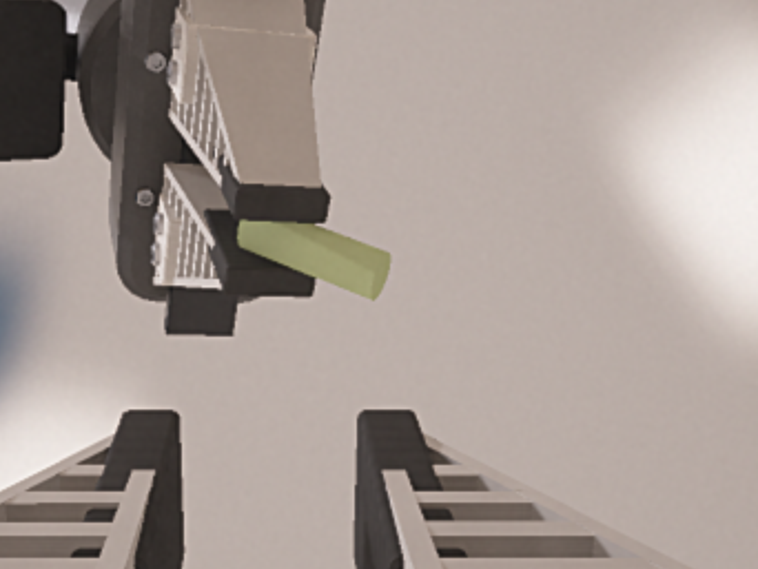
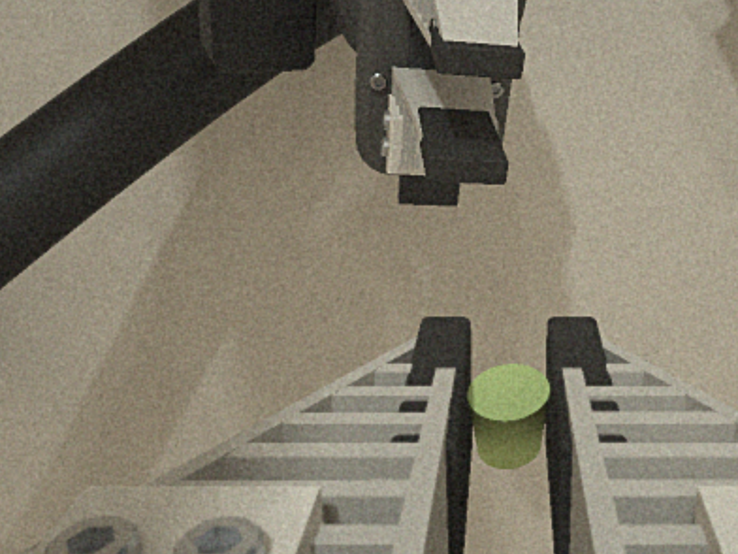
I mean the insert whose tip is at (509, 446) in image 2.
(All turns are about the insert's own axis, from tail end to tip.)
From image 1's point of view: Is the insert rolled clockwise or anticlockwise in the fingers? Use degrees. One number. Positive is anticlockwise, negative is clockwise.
-8
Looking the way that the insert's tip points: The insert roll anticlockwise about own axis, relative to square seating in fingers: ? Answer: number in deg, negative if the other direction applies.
8
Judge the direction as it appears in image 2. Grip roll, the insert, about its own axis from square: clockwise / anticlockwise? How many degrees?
8° anticlockwise
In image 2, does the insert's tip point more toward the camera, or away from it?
Away
